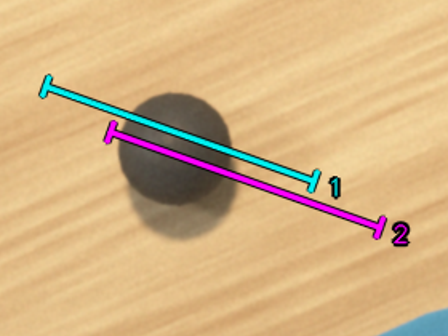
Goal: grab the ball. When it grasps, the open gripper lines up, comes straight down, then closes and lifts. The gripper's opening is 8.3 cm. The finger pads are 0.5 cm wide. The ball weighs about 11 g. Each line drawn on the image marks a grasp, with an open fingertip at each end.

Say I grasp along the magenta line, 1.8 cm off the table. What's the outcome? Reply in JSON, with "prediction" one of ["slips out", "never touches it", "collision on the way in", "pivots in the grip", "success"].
{"prediction": "success"}
